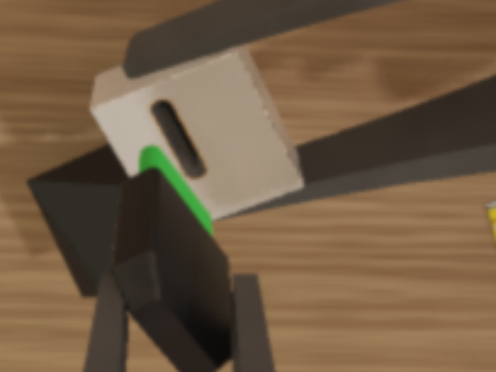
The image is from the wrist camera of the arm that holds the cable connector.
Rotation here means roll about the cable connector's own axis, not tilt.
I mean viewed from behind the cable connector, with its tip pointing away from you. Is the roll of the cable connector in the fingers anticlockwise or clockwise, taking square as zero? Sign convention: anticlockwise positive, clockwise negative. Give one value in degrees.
+32

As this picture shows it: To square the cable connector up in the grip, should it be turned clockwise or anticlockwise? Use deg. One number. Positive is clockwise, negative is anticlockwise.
+32

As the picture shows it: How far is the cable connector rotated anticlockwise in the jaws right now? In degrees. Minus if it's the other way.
+32

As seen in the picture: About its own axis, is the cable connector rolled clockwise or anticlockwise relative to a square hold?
Anticlockwise

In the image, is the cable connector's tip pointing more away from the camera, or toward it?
Away
